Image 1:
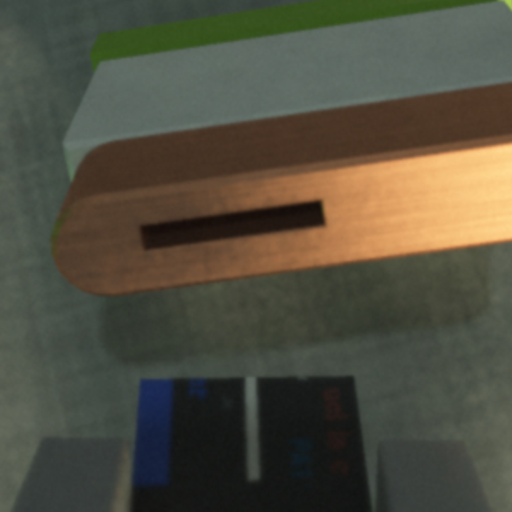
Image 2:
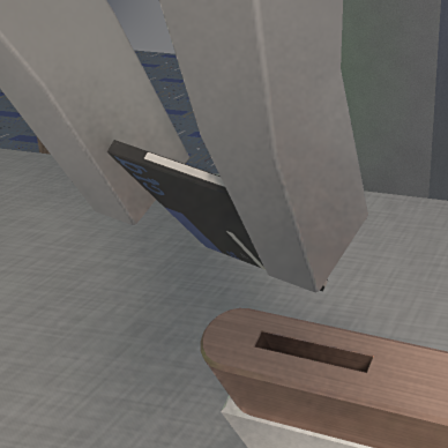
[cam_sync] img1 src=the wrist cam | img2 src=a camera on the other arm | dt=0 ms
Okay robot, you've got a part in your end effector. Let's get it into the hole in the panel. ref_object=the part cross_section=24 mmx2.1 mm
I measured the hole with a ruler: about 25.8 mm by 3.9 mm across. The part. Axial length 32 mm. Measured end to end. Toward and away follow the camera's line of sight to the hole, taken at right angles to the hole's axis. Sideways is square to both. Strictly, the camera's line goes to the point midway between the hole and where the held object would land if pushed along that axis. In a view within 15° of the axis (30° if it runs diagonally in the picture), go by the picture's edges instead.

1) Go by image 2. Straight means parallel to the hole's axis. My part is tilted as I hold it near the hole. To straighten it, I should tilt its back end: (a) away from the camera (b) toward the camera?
a

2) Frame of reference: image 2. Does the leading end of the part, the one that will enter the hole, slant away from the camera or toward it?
away

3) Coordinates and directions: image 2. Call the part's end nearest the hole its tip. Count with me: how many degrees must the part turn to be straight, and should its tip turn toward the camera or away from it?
9 degrees, toward the camera.

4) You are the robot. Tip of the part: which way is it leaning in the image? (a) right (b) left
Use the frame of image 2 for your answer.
a

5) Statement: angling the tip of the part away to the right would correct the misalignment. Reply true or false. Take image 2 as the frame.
false

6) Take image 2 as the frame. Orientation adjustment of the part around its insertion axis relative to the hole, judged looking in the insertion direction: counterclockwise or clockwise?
counterclockwise

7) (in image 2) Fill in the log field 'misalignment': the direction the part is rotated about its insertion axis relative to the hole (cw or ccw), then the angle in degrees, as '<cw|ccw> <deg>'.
cw 9

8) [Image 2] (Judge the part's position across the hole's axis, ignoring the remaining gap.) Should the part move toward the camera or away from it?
away
